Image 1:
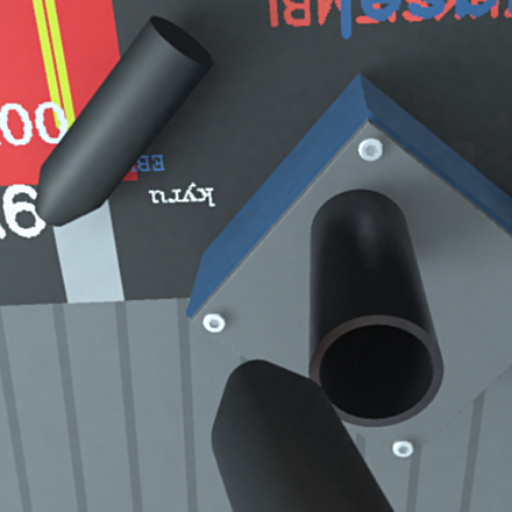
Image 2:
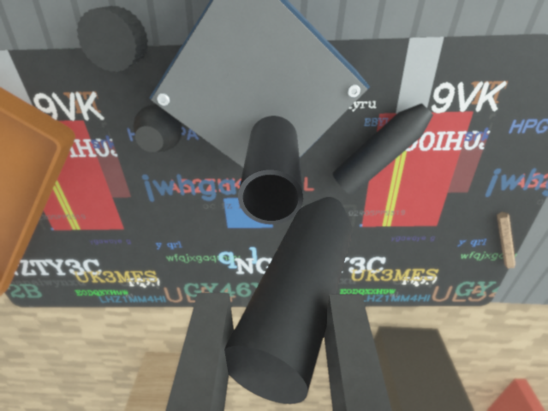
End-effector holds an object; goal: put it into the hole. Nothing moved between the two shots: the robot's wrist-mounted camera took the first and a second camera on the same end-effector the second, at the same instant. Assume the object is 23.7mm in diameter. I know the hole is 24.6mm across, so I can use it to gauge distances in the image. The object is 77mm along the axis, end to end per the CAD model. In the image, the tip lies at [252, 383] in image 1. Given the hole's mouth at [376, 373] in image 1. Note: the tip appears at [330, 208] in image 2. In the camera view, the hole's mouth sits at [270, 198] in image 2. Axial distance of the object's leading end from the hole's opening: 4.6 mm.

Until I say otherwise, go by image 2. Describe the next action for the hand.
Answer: Tilt the object's rear end 19 degrees to the right, pivoting on its tip. Shift the object 25.6 mm to the left and 4.3 mm toward the viewer. Then slide it straight in.
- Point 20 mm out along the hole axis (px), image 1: [384, 438]
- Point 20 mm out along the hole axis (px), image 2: [269, 226]
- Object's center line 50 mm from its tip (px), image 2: [295, 295]
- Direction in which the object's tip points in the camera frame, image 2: [0.35, -0.54, 0.76]
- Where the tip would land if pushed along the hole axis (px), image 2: [329, 202]
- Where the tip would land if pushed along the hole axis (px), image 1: [254, 369]
